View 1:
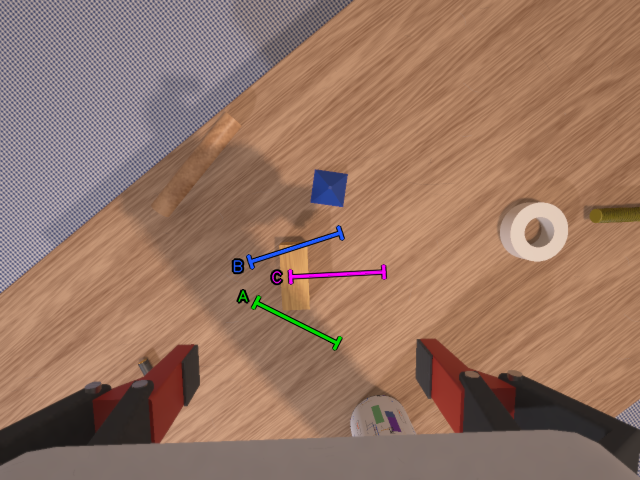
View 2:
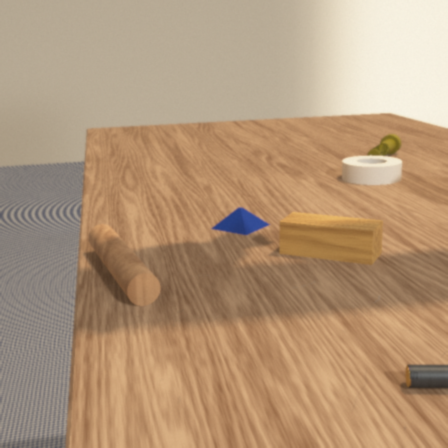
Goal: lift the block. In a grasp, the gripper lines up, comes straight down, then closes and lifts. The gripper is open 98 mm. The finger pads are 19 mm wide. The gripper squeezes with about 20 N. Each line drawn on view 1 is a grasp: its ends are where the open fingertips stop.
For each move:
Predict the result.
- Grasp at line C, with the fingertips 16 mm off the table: A finger hits the block on the way in.
